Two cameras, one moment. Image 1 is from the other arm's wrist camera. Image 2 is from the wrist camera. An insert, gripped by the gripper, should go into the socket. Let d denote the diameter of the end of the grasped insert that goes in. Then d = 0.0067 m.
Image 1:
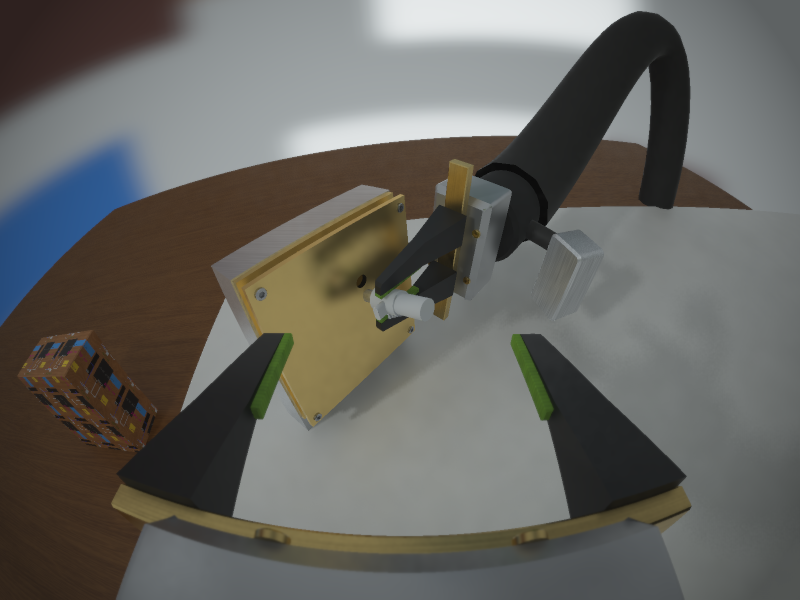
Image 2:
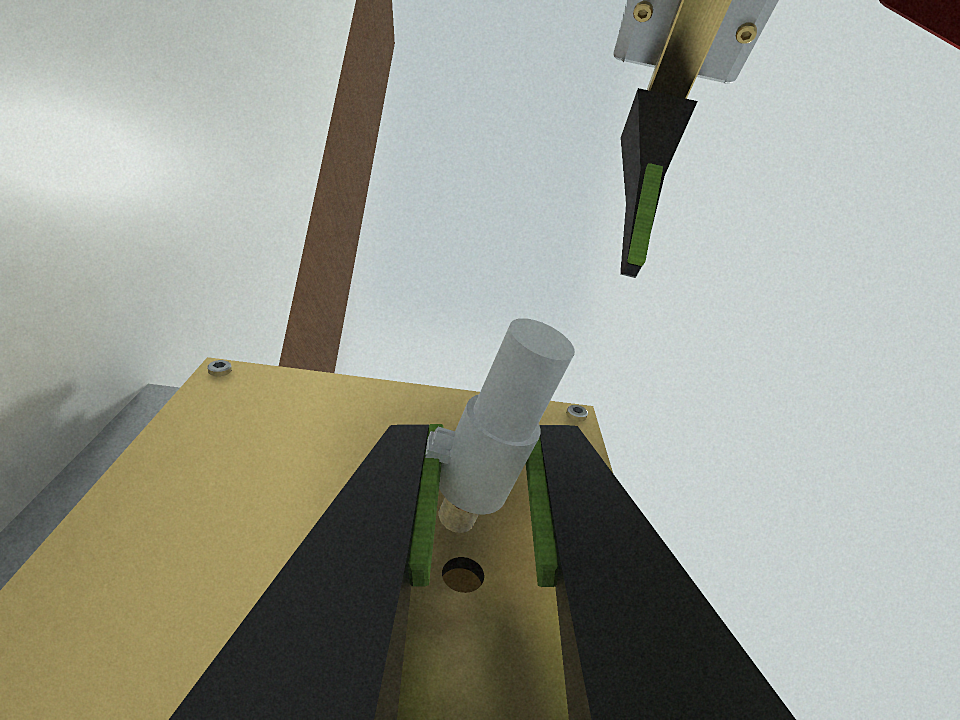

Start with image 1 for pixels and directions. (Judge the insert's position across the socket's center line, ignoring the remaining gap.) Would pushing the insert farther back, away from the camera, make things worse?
No
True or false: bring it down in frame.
False
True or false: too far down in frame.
True
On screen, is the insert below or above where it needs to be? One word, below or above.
below
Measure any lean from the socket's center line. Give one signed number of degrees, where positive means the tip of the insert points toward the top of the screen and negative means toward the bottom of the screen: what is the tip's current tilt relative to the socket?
-8.3
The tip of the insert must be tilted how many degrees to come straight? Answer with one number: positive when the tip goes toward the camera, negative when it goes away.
+8.4°
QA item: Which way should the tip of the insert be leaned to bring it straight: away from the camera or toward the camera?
The tip should be leaned 8.4° toward the camera.
